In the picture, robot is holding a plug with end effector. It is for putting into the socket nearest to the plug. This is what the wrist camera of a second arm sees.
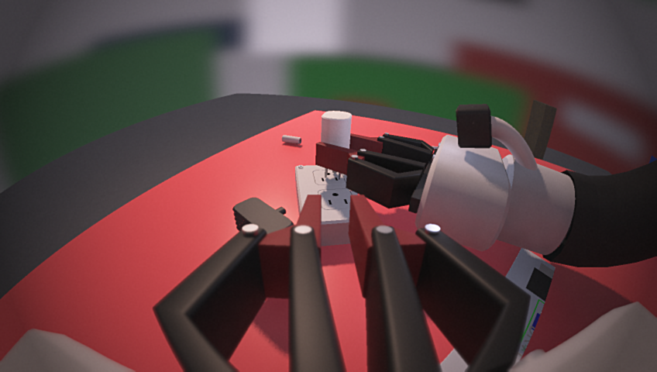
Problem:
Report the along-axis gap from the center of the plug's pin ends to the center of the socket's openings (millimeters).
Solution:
1.4
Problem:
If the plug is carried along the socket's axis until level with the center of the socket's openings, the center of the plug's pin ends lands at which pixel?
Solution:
[333, 176]
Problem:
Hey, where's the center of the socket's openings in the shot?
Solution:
[328, 176]
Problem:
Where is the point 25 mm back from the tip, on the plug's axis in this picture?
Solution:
[335, 150]
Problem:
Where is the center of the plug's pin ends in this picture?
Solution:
[333, 175]
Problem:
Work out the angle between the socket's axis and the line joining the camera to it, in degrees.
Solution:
63
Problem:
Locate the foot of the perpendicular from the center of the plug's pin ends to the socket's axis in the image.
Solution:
[328, 175]
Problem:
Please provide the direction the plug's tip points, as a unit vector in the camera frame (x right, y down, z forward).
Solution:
[-0.04, 0.87, 0.49]
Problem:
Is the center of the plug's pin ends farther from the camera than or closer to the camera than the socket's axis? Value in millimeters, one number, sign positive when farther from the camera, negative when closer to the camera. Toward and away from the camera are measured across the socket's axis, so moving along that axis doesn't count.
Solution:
1.3
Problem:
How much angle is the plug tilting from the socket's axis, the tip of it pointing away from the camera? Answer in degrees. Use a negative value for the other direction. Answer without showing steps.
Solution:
0
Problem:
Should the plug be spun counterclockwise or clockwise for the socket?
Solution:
Counterclockwise
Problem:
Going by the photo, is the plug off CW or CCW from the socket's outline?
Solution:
It's off 20° CW.
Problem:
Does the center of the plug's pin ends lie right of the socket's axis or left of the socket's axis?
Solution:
Right
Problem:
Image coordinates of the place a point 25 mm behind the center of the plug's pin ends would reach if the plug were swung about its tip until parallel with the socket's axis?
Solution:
[335, 150]
